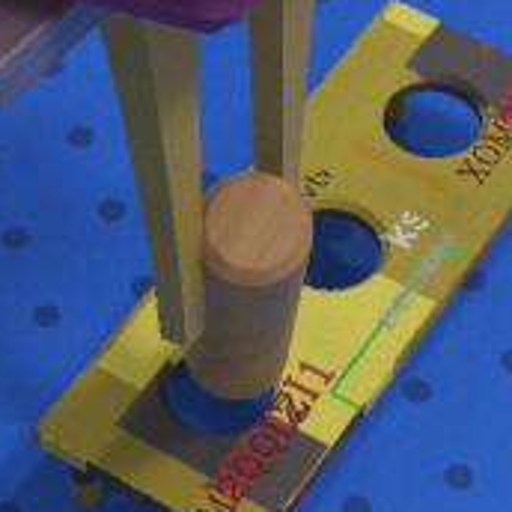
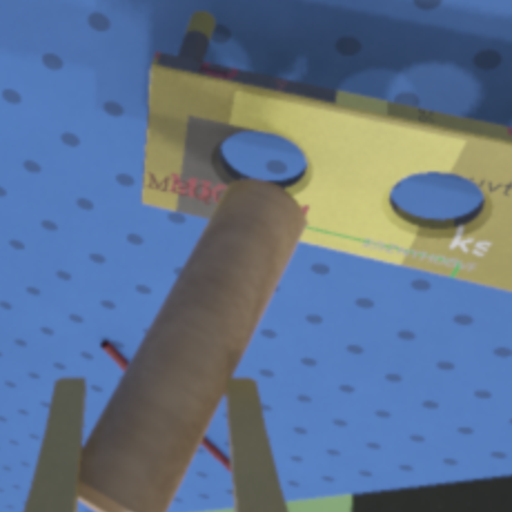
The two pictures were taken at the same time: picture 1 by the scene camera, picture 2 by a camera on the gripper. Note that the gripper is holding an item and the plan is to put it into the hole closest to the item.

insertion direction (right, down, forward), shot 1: [0.03, 0.58, 0.81]
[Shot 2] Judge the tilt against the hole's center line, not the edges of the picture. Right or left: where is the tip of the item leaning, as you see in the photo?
right
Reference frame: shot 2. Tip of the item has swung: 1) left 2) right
2
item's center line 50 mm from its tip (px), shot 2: (138, 451)
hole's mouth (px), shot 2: (261, 166)
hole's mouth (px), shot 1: (219, 385)
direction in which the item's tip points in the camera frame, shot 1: [0.00, 0.30, 0.95]
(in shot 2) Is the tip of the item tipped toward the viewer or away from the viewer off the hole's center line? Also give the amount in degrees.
toward, 11°
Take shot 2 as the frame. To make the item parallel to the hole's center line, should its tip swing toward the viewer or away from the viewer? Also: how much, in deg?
away, 11°
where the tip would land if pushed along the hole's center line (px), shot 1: (235, 375)
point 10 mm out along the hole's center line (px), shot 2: (252, 207)
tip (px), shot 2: (270, 199)
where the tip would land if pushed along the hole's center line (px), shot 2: (275, 173)
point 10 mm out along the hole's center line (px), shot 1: (219, 348)
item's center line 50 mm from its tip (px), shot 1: (249, 248)
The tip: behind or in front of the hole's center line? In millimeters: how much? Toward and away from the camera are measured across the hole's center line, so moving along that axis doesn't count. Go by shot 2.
behind, 1.2 mm
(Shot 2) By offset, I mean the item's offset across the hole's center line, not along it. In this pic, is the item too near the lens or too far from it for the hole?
Too far
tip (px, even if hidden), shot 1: (235, 352)
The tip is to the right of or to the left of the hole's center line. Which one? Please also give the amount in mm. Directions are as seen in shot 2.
right, 2.8 mm
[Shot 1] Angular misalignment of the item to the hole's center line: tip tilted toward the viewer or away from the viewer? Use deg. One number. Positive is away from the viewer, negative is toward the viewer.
+18
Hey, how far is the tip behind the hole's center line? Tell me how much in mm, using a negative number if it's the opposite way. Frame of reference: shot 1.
+1.8
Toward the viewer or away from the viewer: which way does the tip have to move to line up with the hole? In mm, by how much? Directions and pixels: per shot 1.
toward, 1.8 mm
